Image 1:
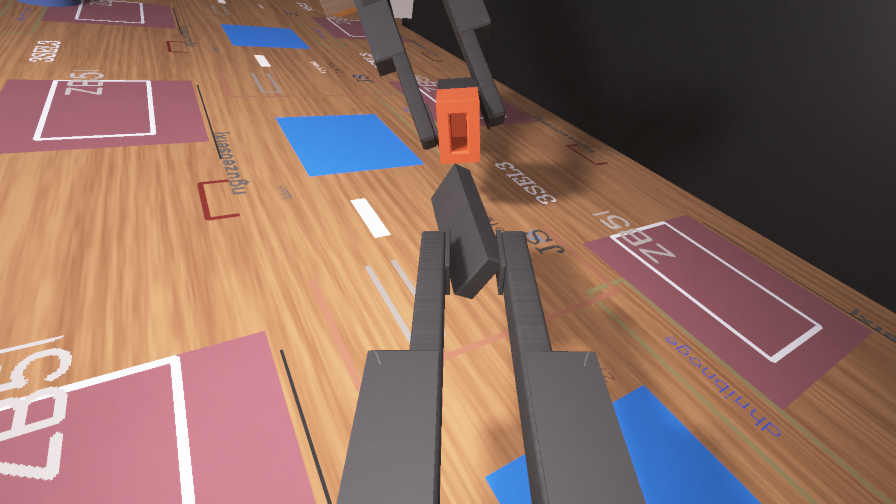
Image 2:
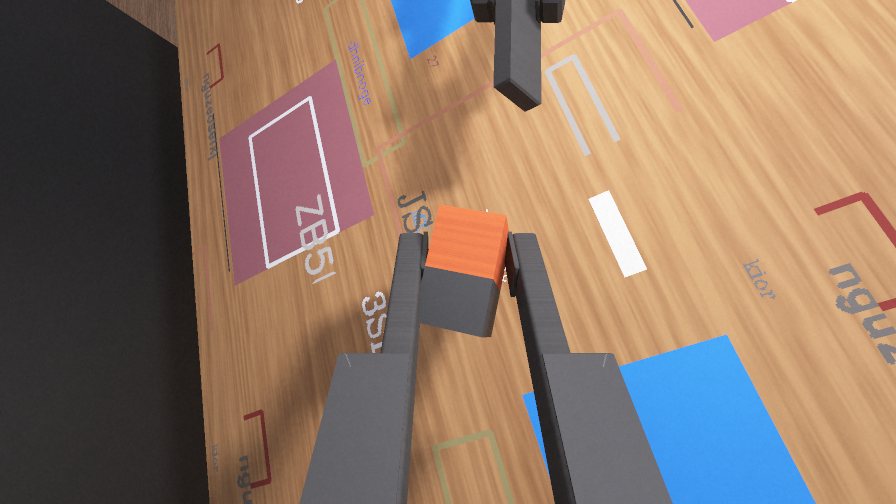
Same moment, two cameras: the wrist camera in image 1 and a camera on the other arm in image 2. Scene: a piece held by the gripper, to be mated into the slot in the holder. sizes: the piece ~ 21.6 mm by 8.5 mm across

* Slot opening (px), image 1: x=459, y=134
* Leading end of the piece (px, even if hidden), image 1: x=449, y=183
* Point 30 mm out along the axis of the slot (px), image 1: x=459, y=158
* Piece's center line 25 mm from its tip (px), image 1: x=459, y=216
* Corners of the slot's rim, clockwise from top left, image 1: x=449, y=115, x=466, y=114, x=467, y=151, x=451, y=152
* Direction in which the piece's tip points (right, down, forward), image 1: [-0.17, -0.68, 0.71]
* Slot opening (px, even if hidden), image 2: x=478, y=223
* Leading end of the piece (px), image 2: x=517, y=97
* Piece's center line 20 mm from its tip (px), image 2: x=518, y=57
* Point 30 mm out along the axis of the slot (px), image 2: x=493, y=153
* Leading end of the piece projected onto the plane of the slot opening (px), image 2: x=491, y=226
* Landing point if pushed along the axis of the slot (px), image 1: x=450, y=134
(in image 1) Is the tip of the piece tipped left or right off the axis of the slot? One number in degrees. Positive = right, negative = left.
-10
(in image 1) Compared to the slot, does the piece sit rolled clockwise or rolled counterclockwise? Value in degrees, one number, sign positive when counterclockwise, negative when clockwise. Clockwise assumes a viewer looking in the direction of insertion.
-35
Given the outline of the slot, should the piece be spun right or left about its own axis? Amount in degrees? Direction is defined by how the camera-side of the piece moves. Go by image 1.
35° left
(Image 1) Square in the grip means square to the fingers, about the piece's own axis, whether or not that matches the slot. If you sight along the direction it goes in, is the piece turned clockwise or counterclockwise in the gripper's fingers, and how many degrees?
Clockwise, 32 degrees
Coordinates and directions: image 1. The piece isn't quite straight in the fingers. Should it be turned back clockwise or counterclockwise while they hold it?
It should be turned back counterclockwise, 32 degrees.
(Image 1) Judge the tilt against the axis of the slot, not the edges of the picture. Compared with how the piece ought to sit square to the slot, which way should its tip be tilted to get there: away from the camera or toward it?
Away from the camera
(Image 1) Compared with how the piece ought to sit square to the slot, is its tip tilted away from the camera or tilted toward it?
Toward it
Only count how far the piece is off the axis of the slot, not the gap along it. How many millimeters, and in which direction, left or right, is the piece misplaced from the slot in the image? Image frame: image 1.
5.0 mm, left
